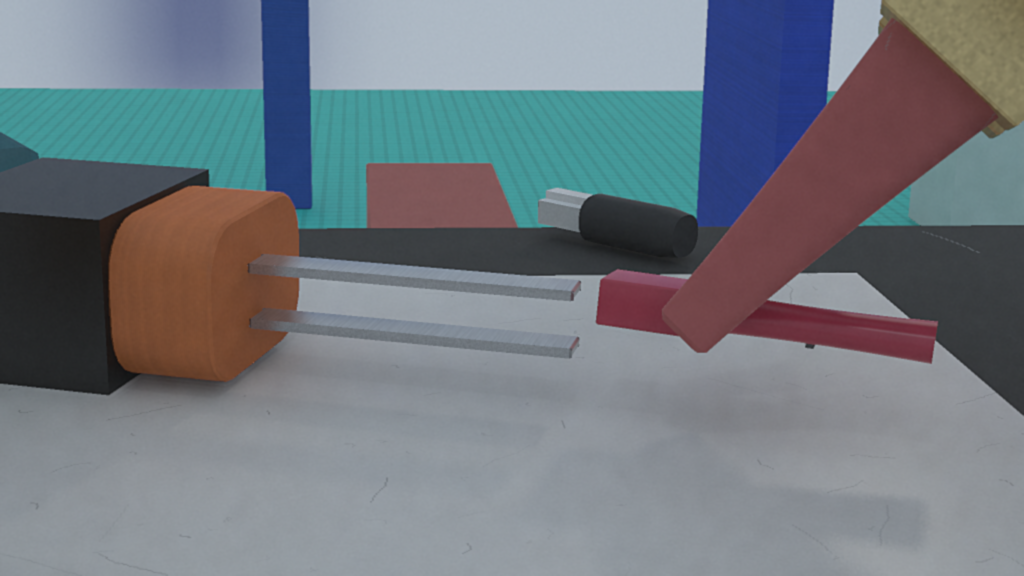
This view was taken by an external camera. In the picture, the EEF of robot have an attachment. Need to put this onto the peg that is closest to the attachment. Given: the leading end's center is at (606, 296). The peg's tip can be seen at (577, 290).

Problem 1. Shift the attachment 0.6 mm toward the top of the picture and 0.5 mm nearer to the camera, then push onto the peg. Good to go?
No. Swing the attachment's tail end 3.1 degrees toward the top of the picture and 2.3 degrees further from the camera, pivoting on its leading end. Twist it 7.5 degrees anticlockwise, as seen from its tail end. Then make that move, and push it straight on.
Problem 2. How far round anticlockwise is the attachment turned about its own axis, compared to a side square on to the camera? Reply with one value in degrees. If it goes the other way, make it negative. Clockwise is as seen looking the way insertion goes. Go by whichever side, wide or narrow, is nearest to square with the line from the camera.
9.6
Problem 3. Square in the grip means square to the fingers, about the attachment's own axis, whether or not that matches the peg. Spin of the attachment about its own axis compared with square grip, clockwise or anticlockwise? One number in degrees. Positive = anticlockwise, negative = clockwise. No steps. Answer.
5.2
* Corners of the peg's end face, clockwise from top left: (581, 280), (581, 290), (573, 301), (573, 291)
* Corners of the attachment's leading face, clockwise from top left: (599, 278), (616, 268), (612, 313), (594, 324)
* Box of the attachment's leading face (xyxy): [594, 268, 616, 324]
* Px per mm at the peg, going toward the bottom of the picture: 5.2
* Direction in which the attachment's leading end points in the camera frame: [-0.96, -0.14, 0.26]
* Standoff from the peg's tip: 5.6 mm
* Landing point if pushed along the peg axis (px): (577, 293)
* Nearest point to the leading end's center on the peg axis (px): (605, 293)
